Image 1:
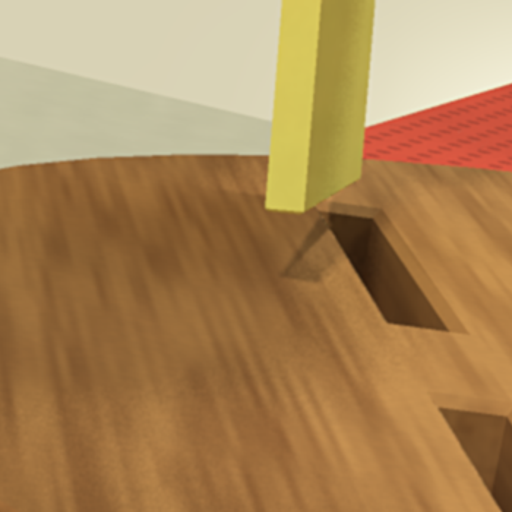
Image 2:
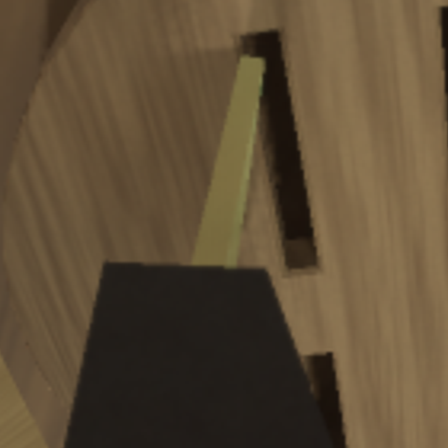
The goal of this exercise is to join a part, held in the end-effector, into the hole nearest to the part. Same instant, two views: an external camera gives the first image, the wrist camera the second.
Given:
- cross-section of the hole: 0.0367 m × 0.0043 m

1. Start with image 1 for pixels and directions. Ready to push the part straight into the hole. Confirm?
No. Tilt the part's tail end 5.5° to the right and 6.3° nearer to the camera, pivoting on its tip. Turn it 15.5° anticlockwise, as seen from its tail end. Move the part 6 mm to the right. Then guide it straight in.
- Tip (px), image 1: (316, 194)
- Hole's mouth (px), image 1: (383, 261)
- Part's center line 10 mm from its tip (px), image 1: (327, 54)
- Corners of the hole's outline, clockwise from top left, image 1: (320, 201), (374, 209), (457, 330), (394, 321)
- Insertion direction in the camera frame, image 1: [-0.16, 0.96, 0.24]
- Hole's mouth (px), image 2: (283, 165)
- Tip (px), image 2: (236, 189)
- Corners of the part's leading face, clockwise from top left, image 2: (241, 54), (265, 58), (230, 303), (210, 299)
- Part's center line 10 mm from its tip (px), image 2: (225, 241)
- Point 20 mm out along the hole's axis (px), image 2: (286, 287)
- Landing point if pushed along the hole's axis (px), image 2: (236, 167)
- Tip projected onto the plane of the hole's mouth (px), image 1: (306, 248)

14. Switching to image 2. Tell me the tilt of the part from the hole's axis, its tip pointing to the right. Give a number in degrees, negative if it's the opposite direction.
5.3
